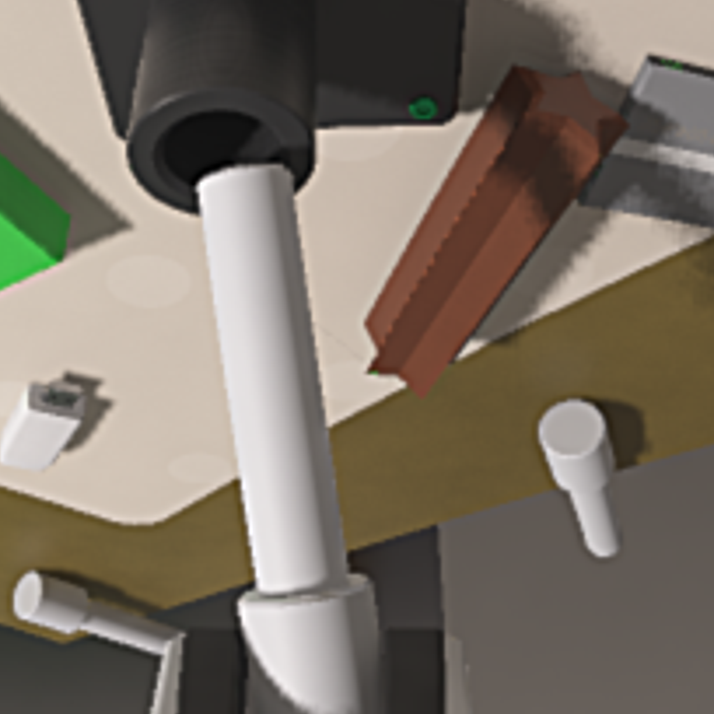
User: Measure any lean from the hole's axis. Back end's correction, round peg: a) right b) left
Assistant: b
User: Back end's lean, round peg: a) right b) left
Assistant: a
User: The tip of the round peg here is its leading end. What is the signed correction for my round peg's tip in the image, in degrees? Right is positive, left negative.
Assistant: 11°
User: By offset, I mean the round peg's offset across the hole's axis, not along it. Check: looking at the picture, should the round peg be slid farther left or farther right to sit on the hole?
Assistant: Farther left
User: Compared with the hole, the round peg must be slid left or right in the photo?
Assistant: Left
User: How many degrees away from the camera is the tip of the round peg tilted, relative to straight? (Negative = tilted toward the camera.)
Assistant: -30°
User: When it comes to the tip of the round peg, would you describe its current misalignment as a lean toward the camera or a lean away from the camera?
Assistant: Toward
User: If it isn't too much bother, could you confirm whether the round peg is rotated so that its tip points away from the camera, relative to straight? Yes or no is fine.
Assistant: No
